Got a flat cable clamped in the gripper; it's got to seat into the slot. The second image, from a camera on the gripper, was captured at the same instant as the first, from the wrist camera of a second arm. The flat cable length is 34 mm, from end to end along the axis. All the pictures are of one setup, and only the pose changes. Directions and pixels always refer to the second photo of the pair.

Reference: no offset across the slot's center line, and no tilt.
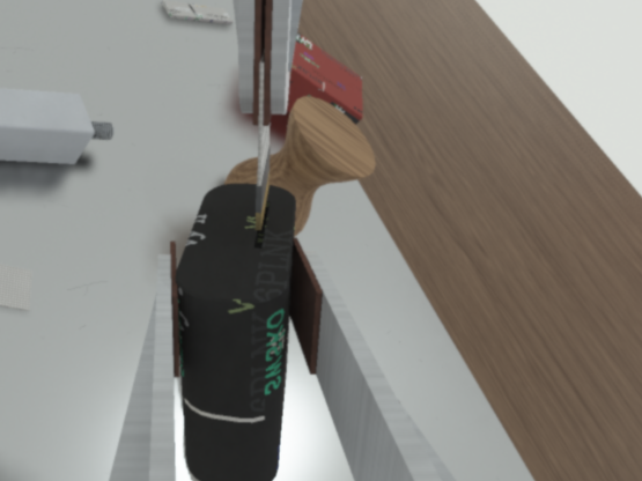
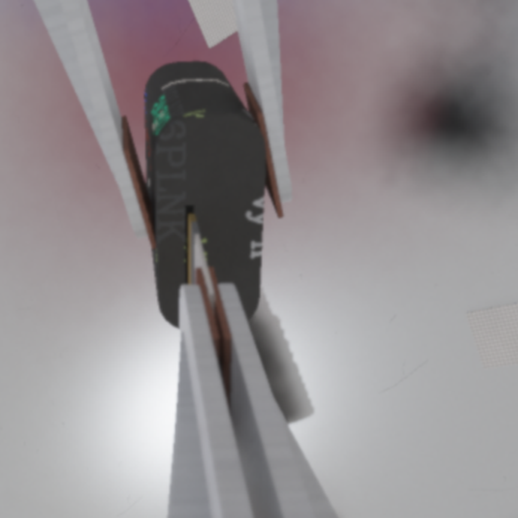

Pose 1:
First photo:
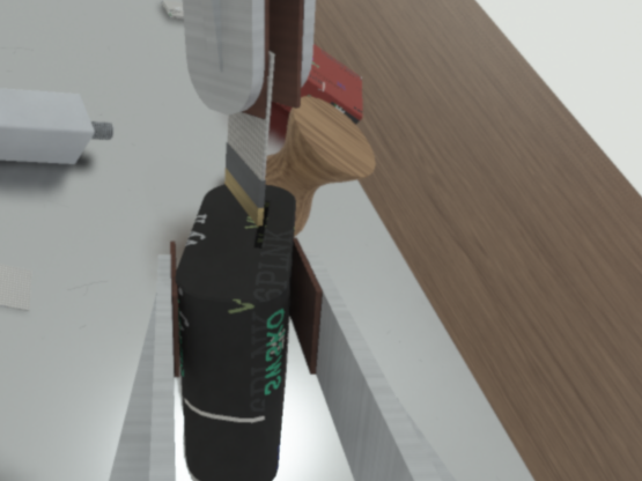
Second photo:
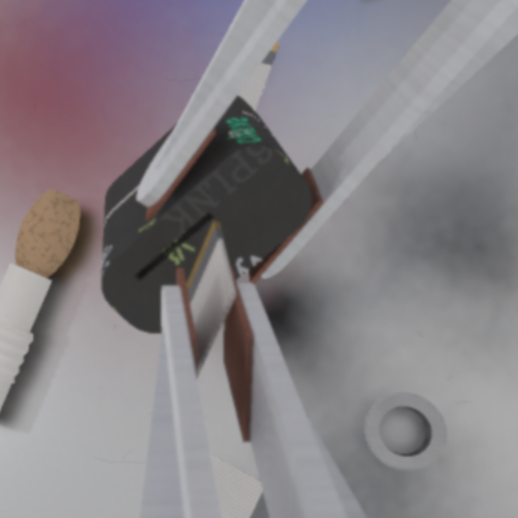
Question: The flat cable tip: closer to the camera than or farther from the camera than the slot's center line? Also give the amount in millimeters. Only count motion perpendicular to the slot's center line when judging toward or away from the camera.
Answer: Farther, 2.4 mm
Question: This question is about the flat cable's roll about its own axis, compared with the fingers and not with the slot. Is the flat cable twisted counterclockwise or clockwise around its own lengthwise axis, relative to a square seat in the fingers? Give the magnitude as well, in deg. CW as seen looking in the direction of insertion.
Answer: Clockwise, 22 degrees
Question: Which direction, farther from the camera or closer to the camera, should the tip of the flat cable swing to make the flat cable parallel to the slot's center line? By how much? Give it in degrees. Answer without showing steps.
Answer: Closer, 2 degrees
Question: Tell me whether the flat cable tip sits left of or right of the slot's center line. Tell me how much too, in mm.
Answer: Right, 4.1 mm
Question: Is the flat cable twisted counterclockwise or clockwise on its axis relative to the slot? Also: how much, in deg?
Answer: Counterclockwise, 27 degrees
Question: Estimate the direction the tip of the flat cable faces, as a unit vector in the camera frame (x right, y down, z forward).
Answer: [0.06, -0.37, 0.93]

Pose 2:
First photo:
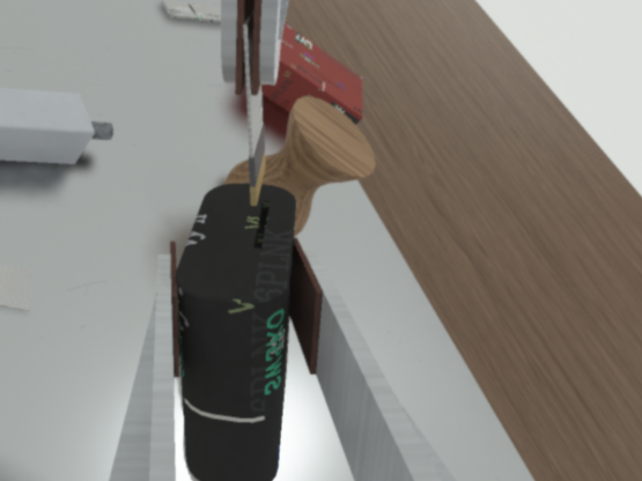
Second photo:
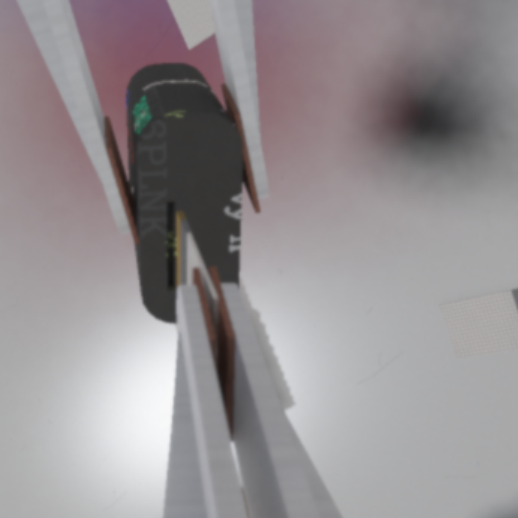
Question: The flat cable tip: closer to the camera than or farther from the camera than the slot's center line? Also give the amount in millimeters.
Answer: Closer, 2.2 mm
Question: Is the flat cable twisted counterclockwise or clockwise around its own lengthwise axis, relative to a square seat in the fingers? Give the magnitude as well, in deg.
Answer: 0 degrees
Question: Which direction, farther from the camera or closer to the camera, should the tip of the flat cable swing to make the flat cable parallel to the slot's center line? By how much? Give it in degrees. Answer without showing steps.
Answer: Farther, 3 degrees
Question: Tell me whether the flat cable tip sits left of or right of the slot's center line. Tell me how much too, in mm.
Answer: Right, 1.2 mm
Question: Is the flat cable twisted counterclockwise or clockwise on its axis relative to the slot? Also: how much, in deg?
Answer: 0 degrees
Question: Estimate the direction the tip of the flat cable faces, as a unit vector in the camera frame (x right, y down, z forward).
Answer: [-0.07, -0.45, 0.89]
